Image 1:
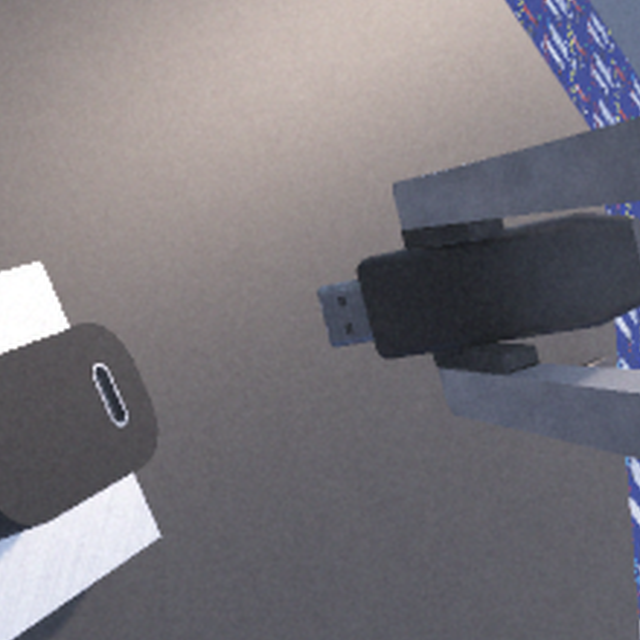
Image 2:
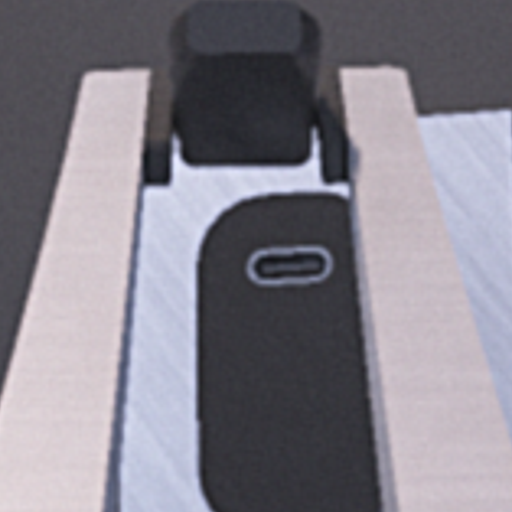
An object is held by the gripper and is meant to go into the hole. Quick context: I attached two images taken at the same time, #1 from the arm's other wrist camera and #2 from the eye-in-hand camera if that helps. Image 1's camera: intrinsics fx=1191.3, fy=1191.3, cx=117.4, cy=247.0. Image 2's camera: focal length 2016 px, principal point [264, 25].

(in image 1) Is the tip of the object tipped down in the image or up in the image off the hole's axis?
Up

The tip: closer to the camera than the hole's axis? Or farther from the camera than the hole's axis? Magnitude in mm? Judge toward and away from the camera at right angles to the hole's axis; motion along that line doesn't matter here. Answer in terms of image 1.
3.1 mm farther

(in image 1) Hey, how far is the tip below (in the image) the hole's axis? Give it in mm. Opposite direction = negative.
+2.0

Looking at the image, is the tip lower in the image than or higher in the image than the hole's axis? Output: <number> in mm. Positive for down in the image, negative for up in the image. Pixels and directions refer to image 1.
+2.0
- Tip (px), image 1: [326, 317]
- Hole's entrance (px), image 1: [109, 394]
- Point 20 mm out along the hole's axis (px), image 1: [216, 348]
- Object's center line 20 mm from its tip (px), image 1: [473, 290]
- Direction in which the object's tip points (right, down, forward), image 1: [-0.79, 0.20, 0.57]
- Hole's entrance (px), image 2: [289, 265]
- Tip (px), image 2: [246, 156]
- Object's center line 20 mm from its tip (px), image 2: [245, 98]
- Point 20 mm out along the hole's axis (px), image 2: [256, 224]
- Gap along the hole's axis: 35.5 mm
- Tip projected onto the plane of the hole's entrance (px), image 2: [306, 239]
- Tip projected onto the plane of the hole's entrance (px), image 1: [126, 402]
